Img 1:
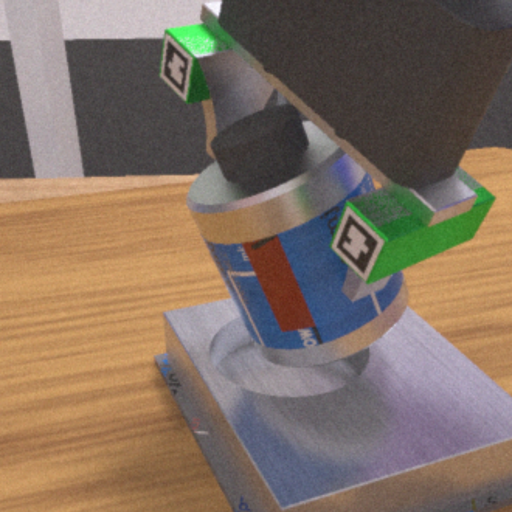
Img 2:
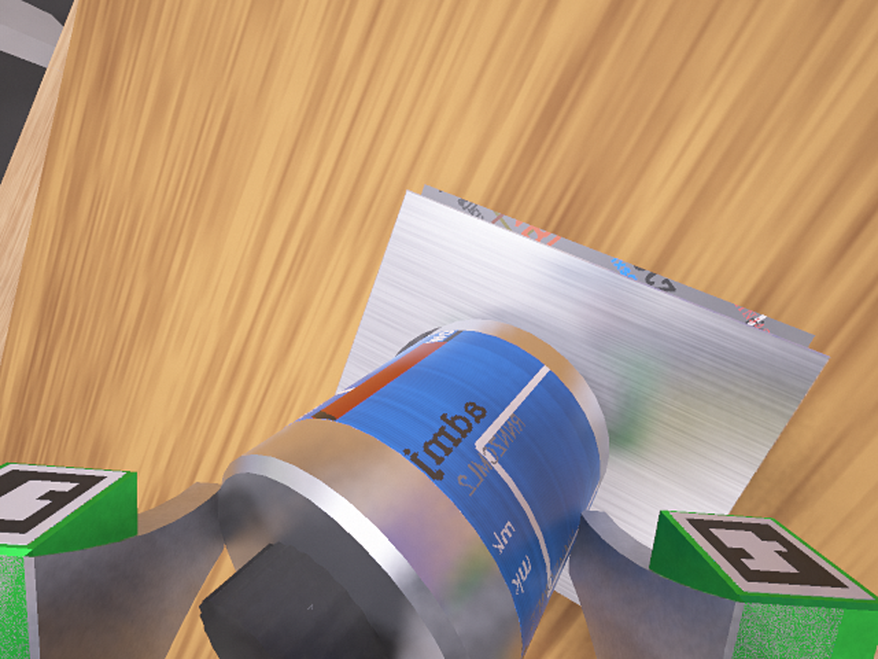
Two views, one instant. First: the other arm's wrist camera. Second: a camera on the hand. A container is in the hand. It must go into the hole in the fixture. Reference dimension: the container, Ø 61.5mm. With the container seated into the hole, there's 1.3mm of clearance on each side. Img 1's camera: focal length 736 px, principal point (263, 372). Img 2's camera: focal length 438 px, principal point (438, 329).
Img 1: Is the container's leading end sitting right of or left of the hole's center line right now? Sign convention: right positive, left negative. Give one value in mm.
+16.0
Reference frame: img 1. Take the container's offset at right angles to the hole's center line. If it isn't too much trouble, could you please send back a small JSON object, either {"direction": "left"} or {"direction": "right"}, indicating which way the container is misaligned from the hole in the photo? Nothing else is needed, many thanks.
{"direction": "right"}
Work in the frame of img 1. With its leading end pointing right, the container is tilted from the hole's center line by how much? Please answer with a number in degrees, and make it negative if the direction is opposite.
+22
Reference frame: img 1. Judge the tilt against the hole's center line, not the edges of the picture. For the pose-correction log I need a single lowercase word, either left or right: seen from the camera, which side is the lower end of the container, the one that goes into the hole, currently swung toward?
right
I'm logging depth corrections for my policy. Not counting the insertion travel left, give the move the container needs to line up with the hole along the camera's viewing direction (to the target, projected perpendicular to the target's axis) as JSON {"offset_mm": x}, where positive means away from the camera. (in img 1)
{"offset_mm": 3.7}
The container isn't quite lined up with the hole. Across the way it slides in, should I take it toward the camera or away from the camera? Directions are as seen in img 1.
away
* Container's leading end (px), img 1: (331, 319)
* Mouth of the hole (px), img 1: (289, 348)
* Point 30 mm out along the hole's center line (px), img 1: (291, 282)
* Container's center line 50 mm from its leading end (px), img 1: (284, 203)
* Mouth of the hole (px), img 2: (464, 420)
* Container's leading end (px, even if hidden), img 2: (498, 418)
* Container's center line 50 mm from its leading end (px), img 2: (385, 546)
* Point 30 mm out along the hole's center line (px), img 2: (435, 455)
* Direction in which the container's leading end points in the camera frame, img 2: [0.55, -0.36, 0.75]
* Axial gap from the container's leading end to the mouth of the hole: 16.5 mm
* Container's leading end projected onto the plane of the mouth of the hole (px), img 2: (508, 402)
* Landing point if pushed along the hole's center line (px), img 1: (329, 355)
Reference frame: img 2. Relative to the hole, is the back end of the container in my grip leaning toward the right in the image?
No
